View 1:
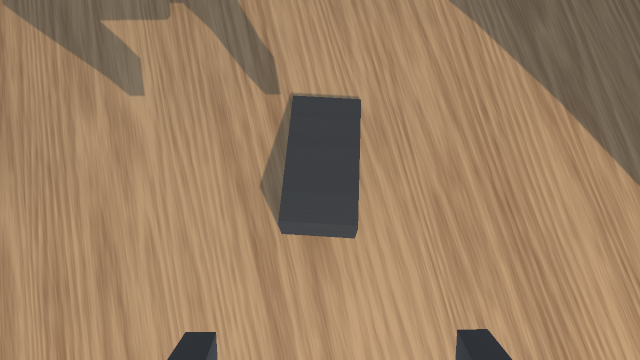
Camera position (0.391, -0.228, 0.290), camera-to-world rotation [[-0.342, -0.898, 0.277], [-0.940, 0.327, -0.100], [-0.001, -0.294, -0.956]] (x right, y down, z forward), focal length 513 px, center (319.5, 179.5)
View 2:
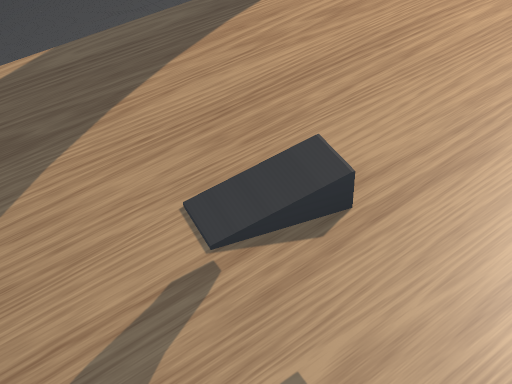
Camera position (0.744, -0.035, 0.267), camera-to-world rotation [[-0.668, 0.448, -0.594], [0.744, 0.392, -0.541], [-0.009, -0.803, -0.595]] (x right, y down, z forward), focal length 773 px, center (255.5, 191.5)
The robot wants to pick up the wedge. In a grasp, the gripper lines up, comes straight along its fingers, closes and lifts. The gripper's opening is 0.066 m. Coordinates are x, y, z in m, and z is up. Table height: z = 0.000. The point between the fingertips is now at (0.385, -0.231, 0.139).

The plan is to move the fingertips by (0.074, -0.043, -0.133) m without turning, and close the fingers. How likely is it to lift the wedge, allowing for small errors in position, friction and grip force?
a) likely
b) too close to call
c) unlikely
c

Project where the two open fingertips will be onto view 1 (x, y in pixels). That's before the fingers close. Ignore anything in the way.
(296, 194) and (411, 193)

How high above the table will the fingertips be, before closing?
0.007 m

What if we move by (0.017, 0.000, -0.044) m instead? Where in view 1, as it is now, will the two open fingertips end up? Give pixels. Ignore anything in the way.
(226, 307) and (405, 306)

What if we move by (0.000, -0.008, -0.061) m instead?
(266, 345) and (434, 343)

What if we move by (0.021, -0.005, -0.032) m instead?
(231, 290) and (420, 288)
